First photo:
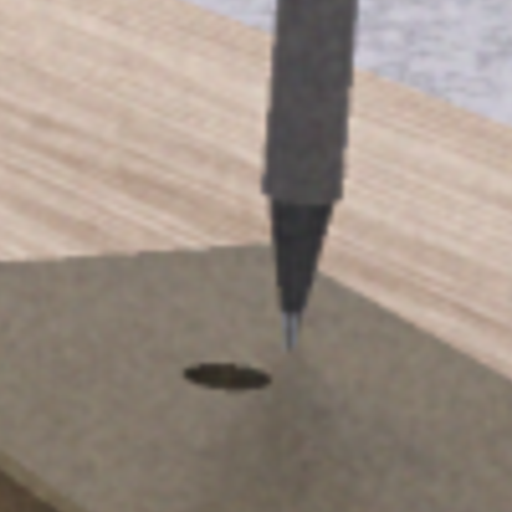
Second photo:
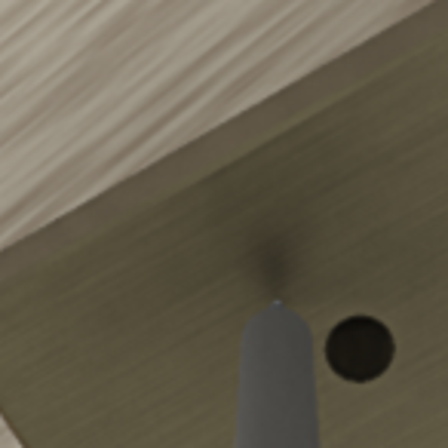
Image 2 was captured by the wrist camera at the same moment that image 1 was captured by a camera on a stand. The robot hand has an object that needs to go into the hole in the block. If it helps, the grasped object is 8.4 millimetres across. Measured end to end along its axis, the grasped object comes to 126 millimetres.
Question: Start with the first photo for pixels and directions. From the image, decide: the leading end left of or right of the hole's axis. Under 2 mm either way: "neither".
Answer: right
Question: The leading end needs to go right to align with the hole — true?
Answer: no
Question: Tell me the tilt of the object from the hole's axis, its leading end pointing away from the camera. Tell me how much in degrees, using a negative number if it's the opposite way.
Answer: -1
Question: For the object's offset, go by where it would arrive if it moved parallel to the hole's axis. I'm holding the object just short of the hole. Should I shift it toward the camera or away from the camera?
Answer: I should shift it toward the camera.
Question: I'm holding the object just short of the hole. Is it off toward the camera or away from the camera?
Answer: It's off away from the camera.
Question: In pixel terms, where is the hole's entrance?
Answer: [227, 377]
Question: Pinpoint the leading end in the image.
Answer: [289, 350]
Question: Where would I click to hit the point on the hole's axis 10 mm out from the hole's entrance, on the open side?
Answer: [234, 282]
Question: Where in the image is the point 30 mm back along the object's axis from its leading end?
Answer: [312, 69]
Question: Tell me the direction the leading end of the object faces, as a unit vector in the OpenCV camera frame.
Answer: [-0.11, 0.96, 0.27]
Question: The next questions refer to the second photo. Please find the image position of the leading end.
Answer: [277, 303]
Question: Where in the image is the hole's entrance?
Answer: [359, 349]
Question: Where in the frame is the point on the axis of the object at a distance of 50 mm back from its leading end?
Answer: [277, 439]
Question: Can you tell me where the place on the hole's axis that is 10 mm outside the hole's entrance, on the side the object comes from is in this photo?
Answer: [364, 373]
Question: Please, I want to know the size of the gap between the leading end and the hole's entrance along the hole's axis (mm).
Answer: 0.2 mm
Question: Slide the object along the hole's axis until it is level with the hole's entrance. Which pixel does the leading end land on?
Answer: [277, 303]
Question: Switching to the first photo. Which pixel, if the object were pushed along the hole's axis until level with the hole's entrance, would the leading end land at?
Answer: [289, 351]
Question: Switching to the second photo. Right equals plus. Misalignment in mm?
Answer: -9.7 mm
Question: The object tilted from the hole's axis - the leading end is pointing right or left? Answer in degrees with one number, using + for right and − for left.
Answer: +1
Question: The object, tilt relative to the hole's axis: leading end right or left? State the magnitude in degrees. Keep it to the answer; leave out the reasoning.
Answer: right, 1 degree
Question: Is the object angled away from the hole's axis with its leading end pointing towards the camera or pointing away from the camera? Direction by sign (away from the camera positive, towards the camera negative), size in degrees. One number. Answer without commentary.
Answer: 0
